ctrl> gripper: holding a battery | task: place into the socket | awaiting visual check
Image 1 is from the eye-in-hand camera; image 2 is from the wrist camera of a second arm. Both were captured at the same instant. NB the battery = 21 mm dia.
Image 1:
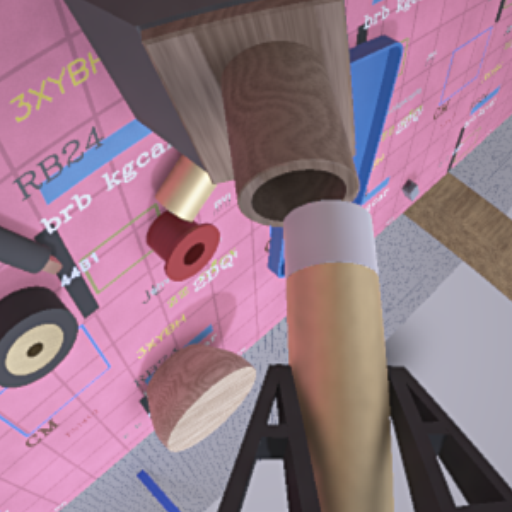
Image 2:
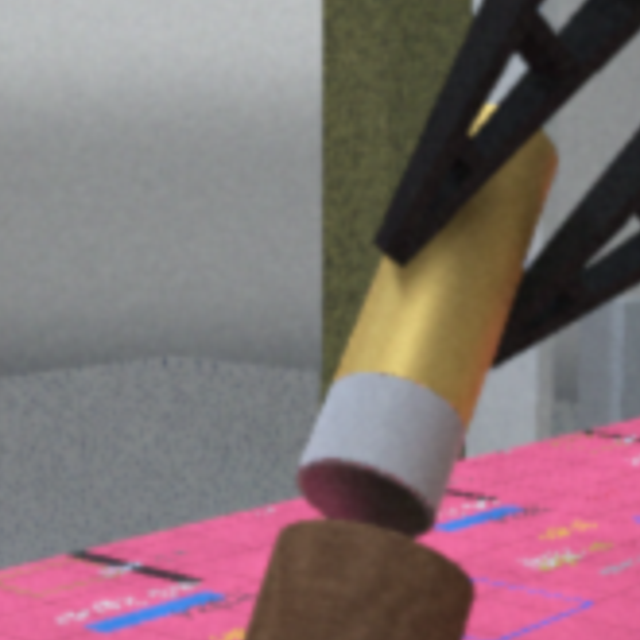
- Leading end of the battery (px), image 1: (327, 222)
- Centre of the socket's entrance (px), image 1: (299, 197)
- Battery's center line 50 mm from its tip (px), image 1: (340, 437)
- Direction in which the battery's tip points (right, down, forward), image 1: [0.00, -0.95, 0.31]
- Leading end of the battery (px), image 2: (364, 502)
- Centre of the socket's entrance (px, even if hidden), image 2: (376, 564)
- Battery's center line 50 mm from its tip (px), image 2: (463, 237)
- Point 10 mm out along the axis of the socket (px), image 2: (395, 501)
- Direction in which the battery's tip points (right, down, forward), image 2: [-0.35, 0.85, -0.39]
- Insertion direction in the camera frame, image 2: [-0.30, 0.91, -0.30]
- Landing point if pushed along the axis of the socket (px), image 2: (350, 546)
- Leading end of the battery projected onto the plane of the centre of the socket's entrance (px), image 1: (322, 197)

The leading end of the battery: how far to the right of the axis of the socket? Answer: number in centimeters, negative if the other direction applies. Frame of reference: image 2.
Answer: -0.4

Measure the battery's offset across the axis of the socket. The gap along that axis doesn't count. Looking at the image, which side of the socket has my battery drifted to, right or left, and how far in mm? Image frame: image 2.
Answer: Left, 4 mm

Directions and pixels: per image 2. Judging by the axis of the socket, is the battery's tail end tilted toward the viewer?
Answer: No

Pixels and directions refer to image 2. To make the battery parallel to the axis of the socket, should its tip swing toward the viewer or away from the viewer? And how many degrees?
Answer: Away, 5 deg

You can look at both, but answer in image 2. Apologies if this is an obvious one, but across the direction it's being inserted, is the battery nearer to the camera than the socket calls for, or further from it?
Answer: nearer

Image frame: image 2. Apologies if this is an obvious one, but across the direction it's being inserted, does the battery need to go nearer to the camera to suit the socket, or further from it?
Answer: further

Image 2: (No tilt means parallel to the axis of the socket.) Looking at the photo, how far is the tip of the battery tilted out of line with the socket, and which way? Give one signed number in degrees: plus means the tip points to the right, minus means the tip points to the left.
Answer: -3°

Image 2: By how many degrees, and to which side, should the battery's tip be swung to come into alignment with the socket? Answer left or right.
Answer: 3 degrees, right

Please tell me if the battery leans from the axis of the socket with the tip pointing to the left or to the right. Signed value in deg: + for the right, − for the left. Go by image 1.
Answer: 6
